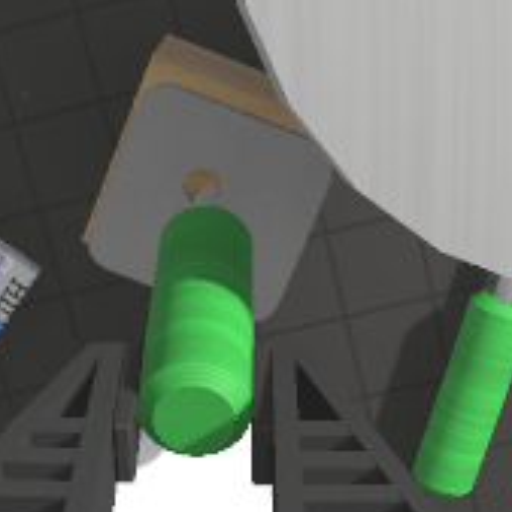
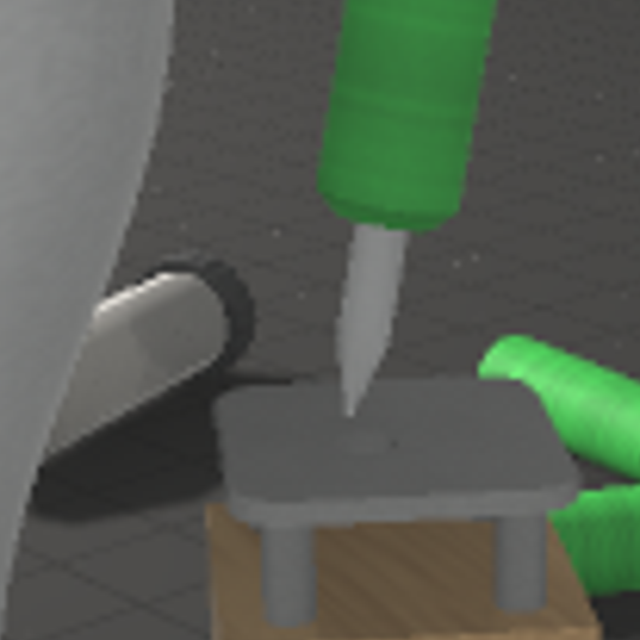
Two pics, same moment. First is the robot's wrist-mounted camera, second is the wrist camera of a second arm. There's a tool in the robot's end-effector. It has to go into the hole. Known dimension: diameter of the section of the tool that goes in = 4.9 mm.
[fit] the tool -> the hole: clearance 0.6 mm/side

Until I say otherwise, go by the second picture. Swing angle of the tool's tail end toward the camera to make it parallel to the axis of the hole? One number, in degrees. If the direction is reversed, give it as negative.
6
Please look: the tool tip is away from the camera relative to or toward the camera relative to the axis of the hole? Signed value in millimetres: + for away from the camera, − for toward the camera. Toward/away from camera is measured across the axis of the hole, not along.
0.8
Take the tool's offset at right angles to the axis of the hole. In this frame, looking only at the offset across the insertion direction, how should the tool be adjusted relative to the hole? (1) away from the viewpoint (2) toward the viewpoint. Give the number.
2
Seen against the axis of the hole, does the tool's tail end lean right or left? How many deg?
right, 10 degrees
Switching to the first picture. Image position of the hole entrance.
[202, 186]
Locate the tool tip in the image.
[210, 185]
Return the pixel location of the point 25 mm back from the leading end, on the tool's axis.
[205, 260]
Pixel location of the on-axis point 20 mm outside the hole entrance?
[196, 218]
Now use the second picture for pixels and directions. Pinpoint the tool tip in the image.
[349, 415]
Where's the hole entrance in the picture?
[365, 443]
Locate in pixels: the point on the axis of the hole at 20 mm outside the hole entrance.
[362, 242]
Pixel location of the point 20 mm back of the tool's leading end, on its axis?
[384, 211]
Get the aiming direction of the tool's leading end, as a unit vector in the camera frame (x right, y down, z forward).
[-0.19, 0.95, 0.24]
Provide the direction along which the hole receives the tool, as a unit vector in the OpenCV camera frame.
[-0.02, 0.94, 0.35]
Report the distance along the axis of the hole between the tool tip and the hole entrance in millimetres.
2.6 mm
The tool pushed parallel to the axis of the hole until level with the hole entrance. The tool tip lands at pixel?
[350, 440]
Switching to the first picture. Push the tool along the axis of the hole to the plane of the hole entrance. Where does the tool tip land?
[211, 181]
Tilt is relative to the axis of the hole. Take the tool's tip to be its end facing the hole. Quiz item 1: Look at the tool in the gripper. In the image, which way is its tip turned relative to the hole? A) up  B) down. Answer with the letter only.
A
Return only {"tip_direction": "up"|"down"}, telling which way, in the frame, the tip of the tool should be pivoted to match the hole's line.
{"tip_direction": "down"}
